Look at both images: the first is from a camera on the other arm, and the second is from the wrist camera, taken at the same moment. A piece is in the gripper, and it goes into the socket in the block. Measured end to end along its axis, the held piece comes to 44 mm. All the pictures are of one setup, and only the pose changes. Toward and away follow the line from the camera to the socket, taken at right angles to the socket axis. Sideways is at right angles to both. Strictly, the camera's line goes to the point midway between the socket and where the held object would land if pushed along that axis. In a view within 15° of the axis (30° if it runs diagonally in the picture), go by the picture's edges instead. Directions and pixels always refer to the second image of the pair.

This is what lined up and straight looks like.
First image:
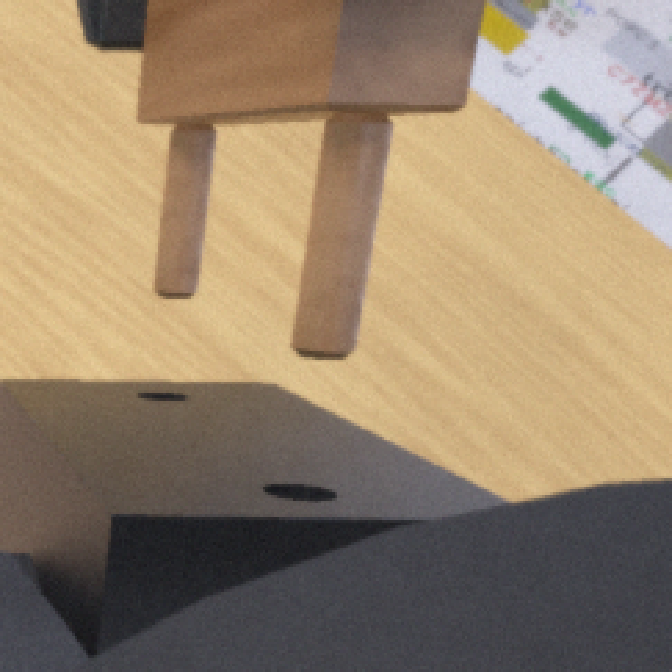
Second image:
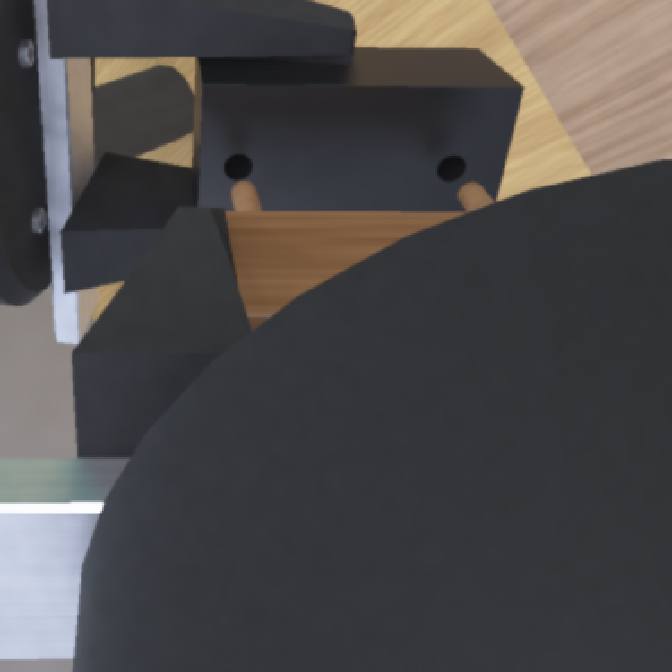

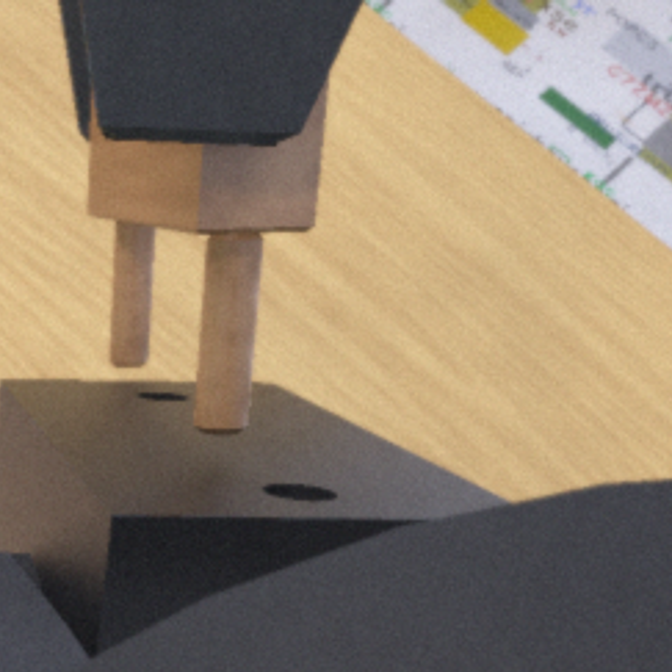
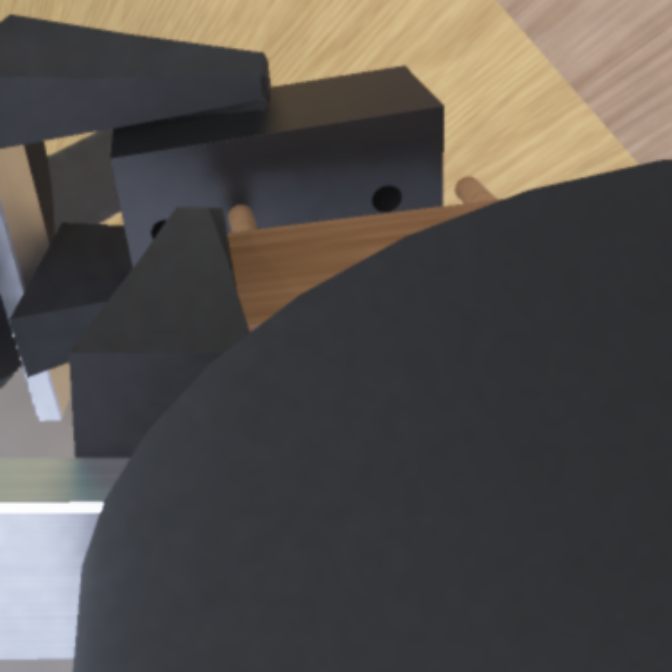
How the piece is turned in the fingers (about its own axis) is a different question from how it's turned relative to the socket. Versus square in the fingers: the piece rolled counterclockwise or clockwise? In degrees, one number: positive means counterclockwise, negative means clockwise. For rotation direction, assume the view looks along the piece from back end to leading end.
8
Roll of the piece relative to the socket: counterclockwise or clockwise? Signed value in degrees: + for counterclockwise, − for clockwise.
-2
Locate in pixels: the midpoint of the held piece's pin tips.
(352, 200)
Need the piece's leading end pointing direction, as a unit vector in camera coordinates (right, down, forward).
[-0.04, -0.45, 0.89]

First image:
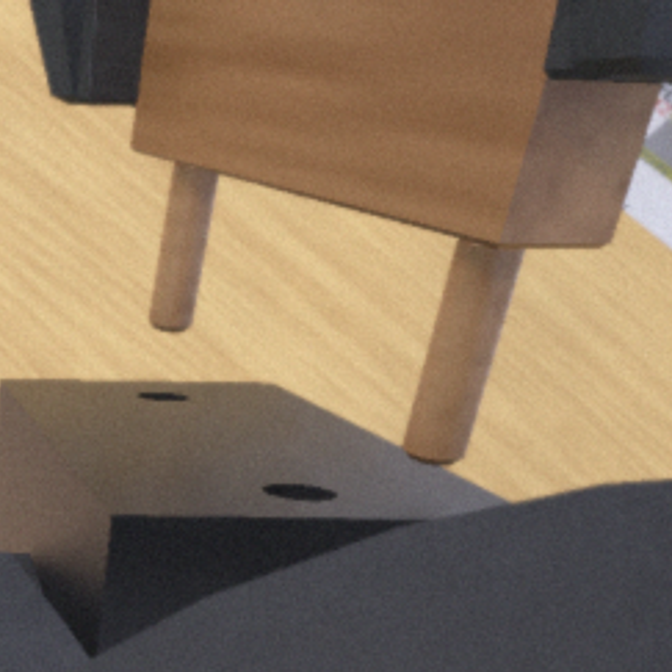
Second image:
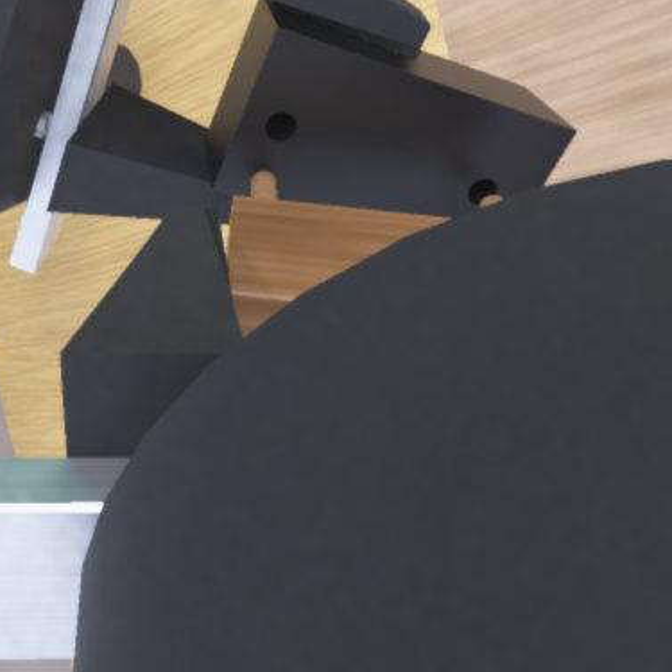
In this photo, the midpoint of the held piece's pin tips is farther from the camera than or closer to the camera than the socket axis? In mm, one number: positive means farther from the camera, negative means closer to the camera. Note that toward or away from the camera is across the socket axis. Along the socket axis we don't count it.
2
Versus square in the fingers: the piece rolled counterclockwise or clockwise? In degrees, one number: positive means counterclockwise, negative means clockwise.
-3
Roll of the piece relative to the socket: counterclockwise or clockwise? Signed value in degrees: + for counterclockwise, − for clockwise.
15
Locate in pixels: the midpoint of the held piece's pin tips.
(376, 193)
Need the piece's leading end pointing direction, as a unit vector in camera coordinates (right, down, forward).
[0.09, -0.51, 0.86]

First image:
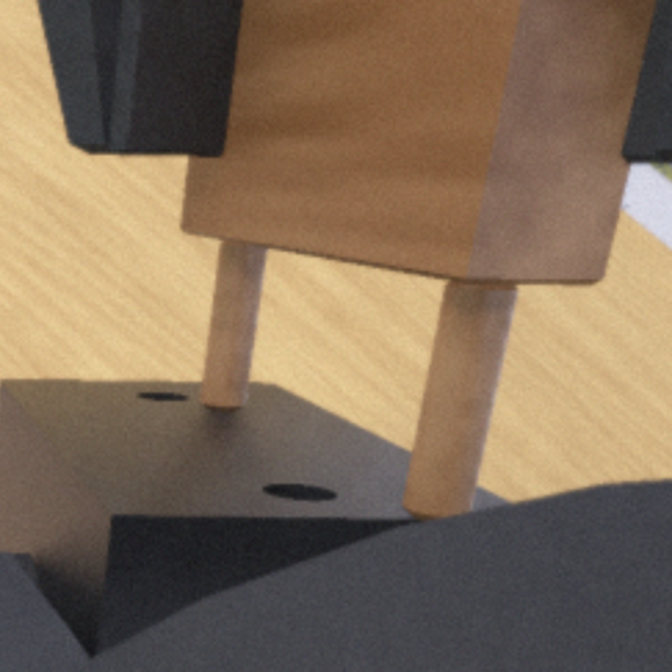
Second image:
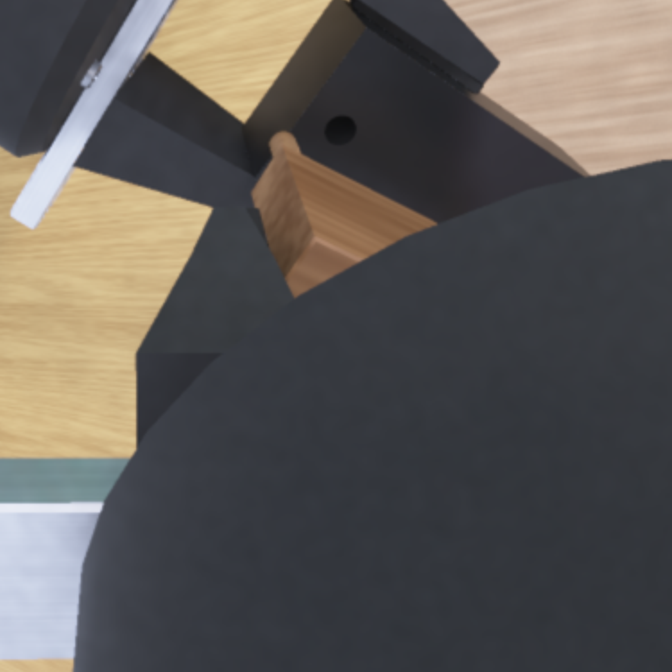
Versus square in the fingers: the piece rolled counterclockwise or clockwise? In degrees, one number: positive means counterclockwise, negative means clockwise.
-27
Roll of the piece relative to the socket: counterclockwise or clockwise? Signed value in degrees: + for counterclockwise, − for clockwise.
4
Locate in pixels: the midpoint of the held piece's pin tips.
(378, 191)
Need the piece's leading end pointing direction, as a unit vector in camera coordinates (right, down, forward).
[-0.02, -0.52, 0.86]
